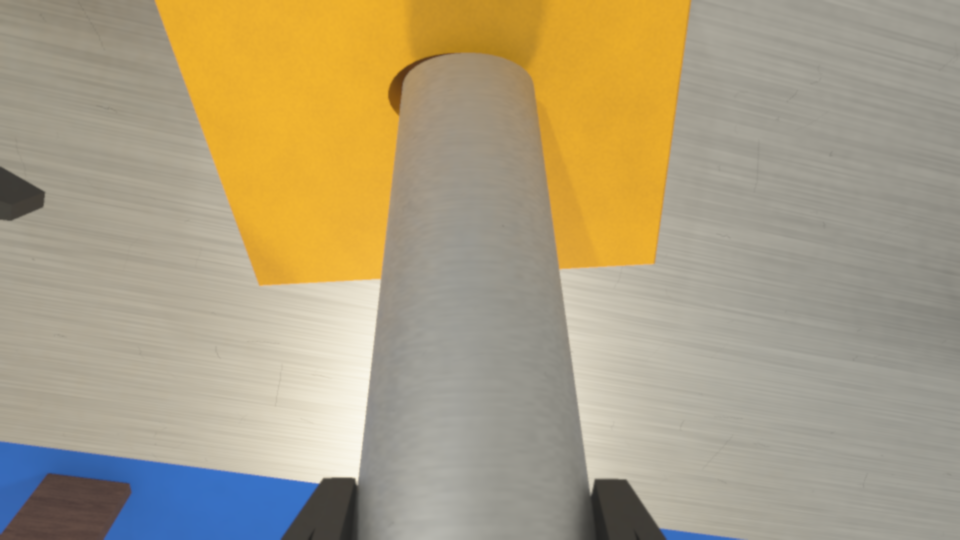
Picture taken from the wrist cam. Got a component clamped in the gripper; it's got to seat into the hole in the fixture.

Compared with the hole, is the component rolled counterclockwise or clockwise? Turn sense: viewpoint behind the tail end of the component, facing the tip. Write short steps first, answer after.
Across its tip, its midline runs from [403, 89] to [532, 89]
Matched to the hole, that would run from [404, 93] to [533, 84]
So it's rolled about 4° clockwise
=> clockwise
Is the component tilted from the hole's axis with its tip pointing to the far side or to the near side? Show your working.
If it were straight, the component would be seen about 15° from end-on
It's seen about 34° from end-on
Its tail end leans 34 - 15 = 19° to the far side, so its tip points to the near side
=> near side
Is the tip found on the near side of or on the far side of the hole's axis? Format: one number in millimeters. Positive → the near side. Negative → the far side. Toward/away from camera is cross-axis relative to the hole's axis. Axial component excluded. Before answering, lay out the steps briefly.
Tip at [468, 89], hole at [451, 93]
Gap along the axis ≈ 6.5 mm
Pushed straight in, it lands at [469, 81]
Its miss has a component of 14.4 px to the near side
Scale that way ≈ 4.17 px/mm
Offset = 14.4 / 4.17 = 3.5 mm
=> 3.5
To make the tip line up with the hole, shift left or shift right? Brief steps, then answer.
Tip at [468, 89], hole at [451, 93]
Gap along the axis ≈ 6.5 mm
Pushed straight in, it lands at [469, 81]
Its miss has a component of 16.3 px right
Scale that way ≈ 4.11 px/mm
Offset = 16.3 / 4.11 = 4.0 mm
=> left
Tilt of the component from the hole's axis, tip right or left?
left
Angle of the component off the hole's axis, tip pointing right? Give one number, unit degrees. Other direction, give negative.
-4
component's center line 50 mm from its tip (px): [470, 257]
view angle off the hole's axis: 16°
